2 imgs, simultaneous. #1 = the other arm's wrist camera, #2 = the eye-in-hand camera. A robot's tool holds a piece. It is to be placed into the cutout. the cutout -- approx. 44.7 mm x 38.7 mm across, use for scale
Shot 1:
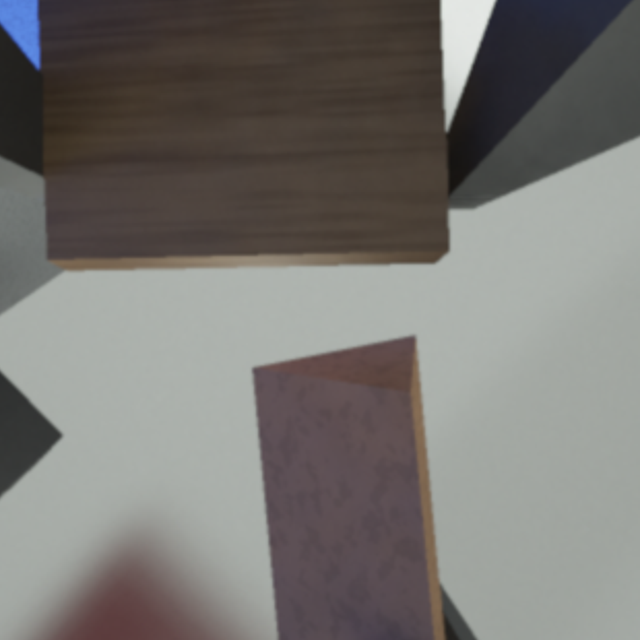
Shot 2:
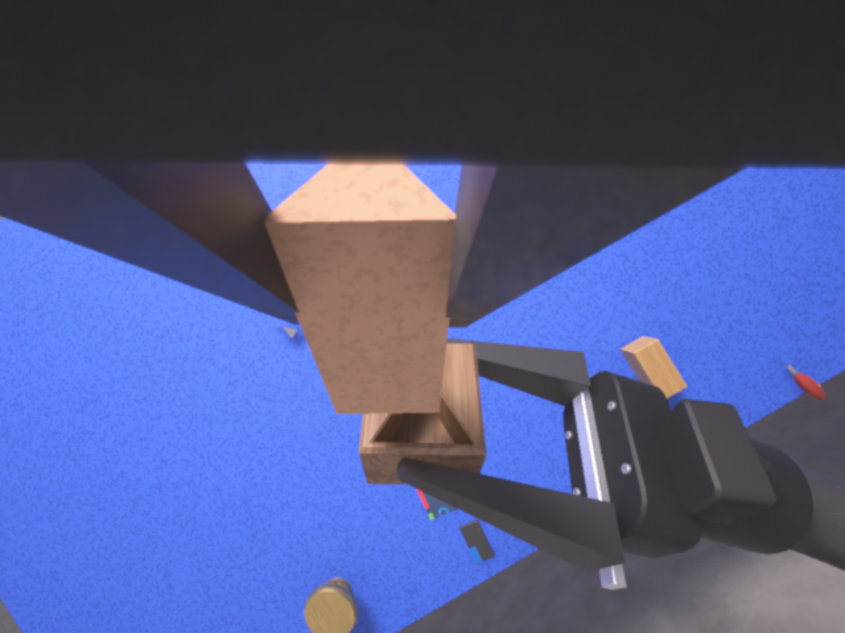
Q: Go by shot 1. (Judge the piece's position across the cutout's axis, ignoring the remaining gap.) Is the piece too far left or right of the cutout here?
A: right
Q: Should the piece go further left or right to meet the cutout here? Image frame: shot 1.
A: left
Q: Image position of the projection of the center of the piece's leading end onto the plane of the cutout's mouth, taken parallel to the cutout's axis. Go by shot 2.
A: (391, 415)
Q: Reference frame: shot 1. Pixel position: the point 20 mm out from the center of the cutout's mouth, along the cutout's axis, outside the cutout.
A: (349, 353)
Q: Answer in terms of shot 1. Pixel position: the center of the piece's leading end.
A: (358, 361)
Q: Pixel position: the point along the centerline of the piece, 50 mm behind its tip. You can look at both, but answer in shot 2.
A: (379, 312)
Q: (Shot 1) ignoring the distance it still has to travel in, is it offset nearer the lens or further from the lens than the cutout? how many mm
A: further from the lens, 14.5 mm
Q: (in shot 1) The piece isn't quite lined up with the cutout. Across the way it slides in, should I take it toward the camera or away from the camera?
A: toward
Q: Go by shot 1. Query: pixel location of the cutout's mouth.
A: (346, 247)
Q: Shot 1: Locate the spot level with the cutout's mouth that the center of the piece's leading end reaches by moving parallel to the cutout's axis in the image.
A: (354, 239)
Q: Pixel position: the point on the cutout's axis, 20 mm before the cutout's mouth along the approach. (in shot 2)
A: (423, 393)
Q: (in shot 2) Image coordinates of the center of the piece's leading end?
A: (388, 386)
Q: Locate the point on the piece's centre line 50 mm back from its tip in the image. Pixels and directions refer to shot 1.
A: (380, 596)
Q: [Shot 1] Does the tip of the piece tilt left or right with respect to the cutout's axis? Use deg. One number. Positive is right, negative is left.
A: -3.4
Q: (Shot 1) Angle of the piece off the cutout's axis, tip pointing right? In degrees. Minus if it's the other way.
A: -3.4
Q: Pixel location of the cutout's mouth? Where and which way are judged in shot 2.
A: (422, 415)
